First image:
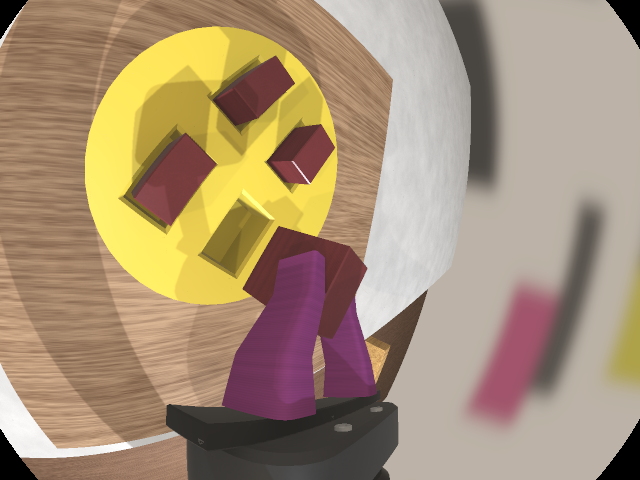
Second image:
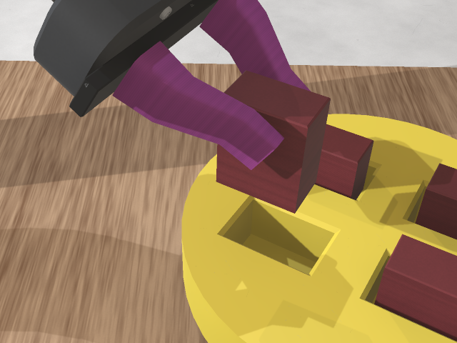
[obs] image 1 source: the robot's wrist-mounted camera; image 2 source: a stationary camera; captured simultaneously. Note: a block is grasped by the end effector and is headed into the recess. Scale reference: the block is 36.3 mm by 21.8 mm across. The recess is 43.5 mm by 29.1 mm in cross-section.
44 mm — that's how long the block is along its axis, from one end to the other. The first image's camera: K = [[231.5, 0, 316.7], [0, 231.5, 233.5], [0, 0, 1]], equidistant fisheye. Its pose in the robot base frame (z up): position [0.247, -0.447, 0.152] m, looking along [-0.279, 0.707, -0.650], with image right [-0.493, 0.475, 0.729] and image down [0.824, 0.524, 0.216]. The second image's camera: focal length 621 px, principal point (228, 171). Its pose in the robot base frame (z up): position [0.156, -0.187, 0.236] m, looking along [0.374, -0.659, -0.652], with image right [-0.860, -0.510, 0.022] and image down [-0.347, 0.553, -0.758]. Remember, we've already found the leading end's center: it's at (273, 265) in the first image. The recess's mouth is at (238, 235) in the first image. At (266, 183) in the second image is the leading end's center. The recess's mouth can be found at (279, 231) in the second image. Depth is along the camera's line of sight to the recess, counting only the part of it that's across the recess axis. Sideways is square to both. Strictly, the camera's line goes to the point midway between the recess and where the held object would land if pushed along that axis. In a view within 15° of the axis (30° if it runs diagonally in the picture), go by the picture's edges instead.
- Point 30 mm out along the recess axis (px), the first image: (266, 248)
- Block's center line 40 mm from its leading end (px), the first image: (333, 293)
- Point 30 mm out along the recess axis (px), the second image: (284, 183)
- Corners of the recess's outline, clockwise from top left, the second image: (253, 196), (335, 230), (308, 271), (222, 233)
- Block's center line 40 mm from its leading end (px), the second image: (274, 106)
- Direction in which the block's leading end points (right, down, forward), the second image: [-0.04, 0.74, 0.67]
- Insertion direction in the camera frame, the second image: [-0.02, 0.76, 0.65]
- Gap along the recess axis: 33.1 mm
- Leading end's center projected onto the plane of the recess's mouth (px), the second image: (261, 237)
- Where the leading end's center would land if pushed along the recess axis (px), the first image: (242, 248)
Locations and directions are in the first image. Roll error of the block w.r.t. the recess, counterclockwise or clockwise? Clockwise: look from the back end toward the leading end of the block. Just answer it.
Counterclockwise
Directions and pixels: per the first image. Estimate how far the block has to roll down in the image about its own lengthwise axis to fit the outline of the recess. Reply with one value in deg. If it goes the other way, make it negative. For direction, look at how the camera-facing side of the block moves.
-2
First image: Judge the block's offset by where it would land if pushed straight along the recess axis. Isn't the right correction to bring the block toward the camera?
Yes
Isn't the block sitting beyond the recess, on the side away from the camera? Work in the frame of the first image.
Yes
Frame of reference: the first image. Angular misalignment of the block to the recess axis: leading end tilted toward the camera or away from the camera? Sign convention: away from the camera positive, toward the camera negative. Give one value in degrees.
-1
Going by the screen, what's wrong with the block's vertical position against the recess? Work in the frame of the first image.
It's low
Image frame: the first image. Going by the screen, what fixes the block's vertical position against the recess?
Bring it higher
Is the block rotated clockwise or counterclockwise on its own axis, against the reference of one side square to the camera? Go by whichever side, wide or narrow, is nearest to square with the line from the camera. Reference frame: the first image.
Clockwise
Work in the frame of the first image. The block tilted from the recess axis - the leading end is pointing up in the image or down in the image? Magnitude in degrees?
Down, 1°
